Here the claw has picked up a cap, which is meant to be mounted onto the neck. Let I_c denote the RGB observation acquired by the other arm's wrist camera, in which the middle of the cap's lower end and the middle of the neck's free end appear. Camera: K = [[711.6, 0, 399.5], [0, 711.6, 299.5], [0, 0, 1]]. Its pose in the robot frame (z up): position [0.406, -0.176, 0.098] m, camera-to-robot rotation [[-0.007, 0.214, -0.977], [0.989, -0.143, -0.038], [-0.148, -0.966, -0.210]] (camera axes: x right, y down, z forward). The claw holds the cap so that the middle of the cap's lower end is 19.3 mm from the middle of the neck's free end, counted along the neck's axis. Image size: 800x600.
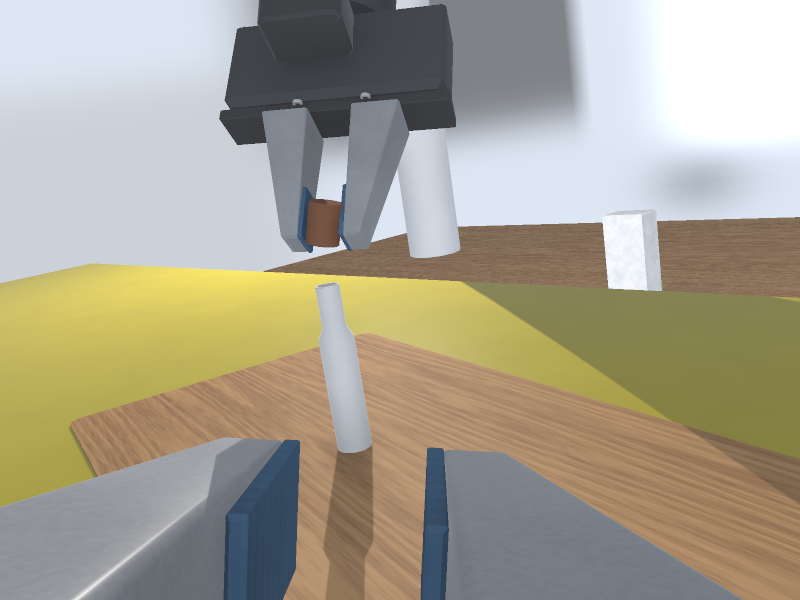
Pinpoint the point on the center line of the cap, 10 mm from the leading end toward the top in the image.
[324, 222]

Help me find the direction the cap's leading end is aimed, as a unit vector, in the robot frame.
[-0.05, -0.26, -0.96]

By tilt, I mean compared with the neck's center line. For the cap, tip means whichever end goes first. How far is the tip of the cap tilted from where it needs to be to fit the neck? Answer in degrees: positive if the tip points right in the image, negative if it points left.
-15°

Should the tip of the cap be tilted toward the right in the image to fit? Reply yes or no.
yes

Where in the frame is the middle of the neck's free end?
[327, 285]

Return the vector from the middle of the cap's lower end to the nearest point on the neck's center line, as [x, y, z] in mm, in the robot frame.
[0.2, -1.2, 0.0]

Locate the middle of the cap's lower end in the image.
[322, 243]

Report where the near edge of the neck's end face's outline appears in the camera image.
[327, 287]

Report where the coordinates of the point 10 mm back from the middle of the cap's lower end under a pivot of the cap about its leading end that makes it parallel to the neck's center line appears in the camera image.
[318, 222]

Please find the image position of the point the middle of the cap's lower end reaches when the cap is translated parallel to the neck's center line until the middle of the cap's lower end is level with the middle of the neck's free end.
[329, 284]

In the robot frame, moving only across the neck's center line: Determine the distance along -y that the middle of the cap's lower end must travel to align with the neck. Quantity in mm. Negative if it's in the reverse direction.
1.2

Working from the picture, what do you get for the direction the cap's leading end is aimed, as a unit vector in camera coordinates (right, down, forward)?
[-0.12, 0.96, 0.26]

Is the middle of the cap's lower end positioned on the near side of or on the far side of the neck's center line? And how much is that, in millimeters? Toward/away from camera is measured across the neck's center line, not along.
Can't tell exactly from this view: somewhere between 5.0 mm to the near side and 7.0 mm to the far side. A closer look or another angle would help.

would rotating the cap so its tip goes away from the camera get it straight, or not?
no

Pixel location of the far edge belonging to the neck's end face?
[326, 283]
